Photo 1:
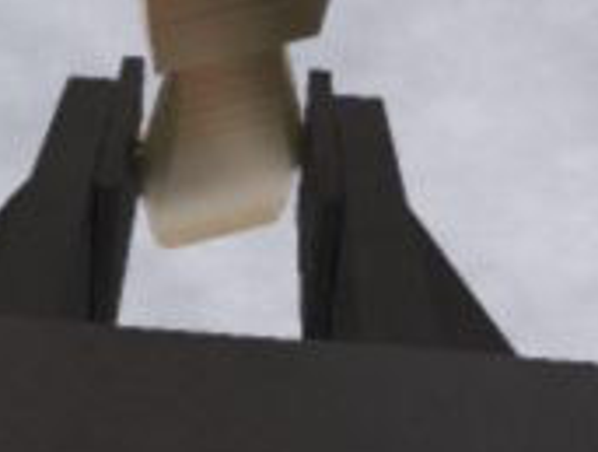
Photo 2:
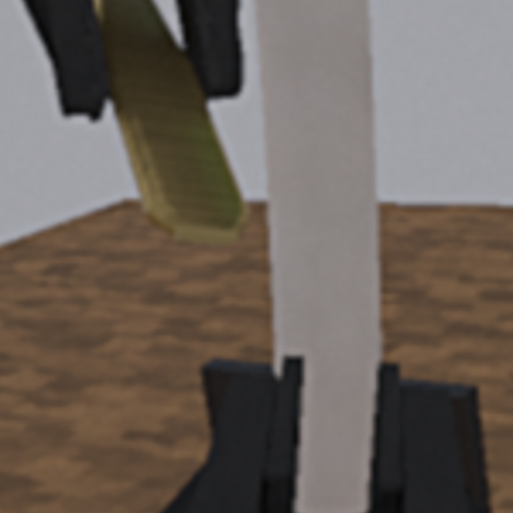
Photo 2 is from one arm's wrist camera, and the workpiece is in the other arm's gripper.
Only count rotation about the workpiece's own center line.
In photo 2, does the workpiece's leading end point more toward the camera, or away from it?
Toward

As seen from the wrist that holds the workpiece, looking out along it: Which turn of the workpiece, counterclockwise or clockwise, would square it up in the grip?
Clockwise

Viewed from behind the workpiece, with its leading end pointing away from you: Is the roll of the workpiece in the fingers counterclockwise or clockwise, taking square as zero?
Counterclockwise

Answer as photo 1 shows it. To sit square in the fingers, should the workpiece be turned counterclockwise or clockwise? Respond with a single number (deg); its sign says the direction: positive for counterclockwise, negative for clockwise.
-18

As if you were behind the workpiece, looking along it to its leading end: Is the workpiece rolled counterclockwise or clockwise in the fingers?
Counterclockwise
